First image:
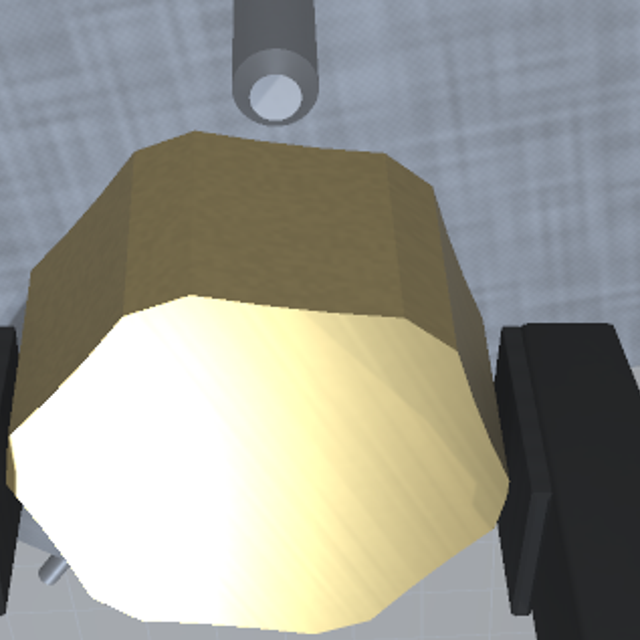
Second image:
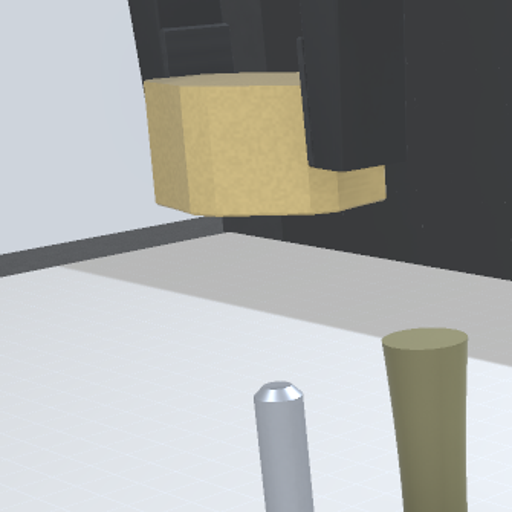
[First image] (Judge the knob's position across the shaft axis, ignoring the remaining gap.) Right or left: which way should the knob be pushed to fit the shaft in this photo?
It should be pushed to the right.
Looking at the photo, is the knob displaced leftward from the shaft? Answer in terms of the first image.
Yes
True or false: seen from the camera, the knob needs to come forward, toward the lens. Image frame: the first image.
True
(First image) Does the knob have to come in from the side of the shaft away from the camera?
Yes
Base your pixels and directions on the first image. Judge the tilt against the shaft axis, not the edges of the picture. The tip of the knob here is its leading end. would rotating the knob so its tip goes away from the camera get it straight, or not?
yes
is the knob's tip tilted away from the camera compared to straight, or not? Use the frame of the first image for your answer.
no
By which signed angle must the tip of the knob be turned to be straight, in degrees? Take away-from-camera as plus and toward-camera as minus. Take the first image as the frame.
+2°
